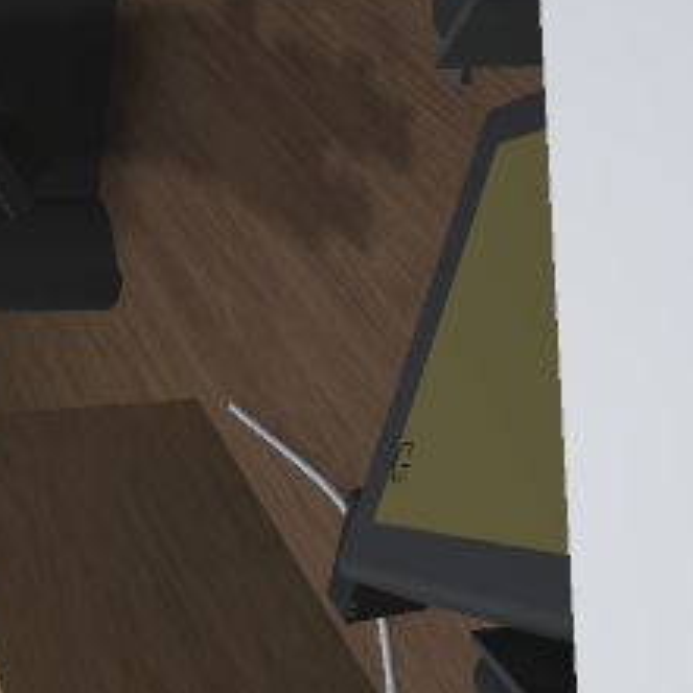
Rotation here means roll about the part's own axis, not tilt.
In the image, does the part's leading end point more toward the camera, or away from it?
Away
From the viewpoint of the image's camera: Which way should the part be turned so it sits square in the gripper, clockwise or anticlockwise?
Anticlockwise
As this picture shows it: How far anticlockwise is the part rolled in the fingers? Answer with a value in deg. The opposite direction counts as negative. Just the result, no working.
-25
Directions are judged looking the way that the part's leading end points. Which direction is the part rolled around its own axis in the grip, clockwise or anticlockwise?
Clockwise
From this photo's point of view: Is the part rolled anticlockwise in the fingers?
No
